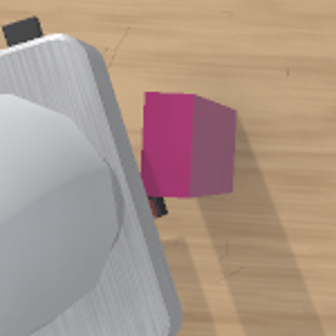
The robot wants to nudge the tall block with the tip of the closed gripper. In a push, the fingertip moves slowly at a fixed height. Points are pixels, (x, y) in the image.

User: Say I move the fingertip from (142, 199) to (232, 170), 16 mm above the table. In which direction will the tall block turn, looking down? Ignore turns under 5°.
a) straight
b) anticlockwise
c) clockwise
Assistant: b
